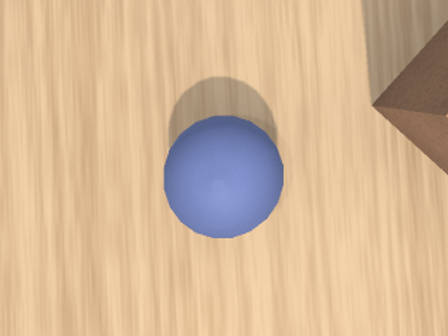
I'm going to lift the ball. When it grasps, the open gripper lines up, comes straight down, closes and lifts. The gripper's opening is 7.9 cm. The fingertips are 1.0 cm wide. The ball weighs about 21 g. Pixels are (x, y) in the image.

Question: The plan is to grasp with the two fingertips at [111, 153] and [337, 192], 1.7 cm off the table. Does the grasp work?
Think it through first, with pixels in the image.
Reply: Way in: clear.
The fingers overlap it by 2.3 cm from their tips.
Width at the pads: 4.0 cm
Once gripped, the pads press on it head-on.
Weight: about 21 g
Center of mass: [223, 175], 0.0 cm horizontally from the middle of where it's gripped
The pads can hold that.
Answer: Yes.
